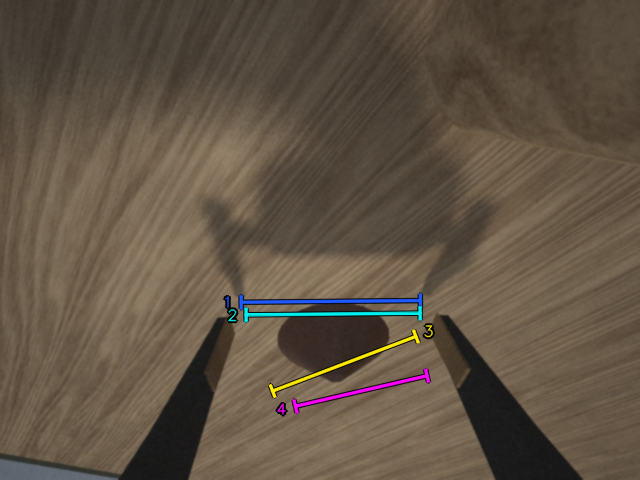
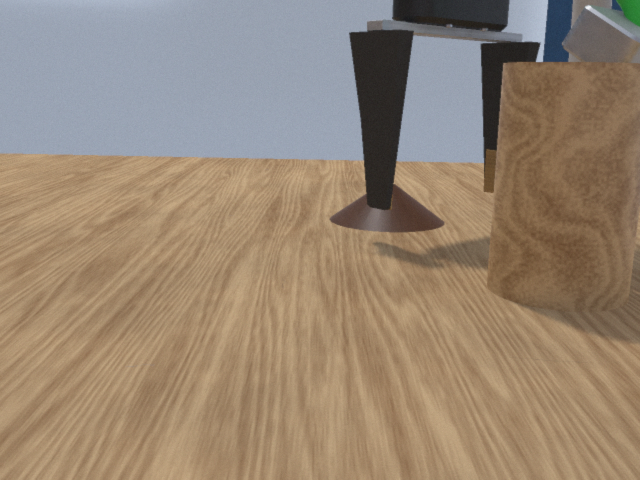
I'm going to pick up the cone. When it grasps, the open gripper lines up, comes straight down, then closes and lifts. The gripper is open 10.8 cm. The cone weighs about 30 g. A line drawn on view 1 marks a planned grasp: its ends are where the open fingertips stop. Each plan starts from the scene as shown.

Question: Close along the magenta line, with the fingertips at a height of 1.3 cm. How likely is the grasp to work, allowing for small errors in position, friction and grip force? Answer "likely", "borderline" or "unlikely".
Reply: unlikely

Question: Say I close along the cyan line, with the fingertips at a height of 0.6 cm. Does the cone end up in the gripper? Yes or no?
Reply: No
